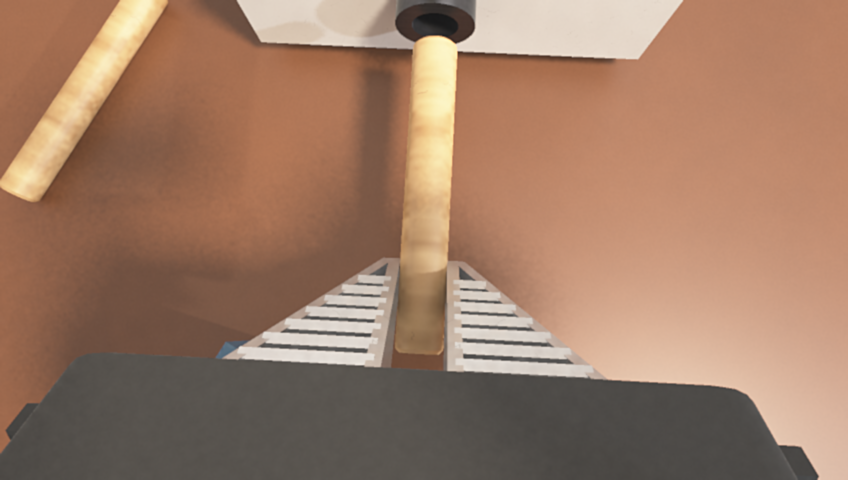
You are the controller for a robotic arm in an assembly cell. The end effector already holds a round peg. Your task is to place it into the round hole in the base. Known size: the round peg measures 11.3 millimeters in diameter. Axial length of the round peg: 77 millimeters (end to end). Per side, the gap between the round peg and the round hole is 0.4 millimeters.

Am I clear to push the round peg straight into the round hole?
Yes. It's lined up and straight, so push it straight in.
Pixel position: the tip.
[435, 45]
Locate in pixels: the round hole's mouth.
[435, 26]
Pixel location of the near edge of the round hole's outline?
[435, 12]
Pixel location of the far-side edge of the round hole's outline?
[434, 38]
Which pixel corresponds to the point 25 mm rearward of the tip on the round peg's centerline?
[430, 138]
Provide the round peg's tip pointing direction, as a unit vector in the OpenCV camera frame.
[0.05, -0.98, 0.17]
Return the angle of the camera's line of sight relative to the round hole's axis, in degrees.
59.8
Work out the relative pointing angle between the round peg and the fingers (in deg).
47.1
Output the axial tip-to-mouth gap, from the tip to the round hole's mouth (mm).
5.3
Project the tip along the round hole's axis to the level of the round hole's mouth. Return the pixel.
[436, 26]
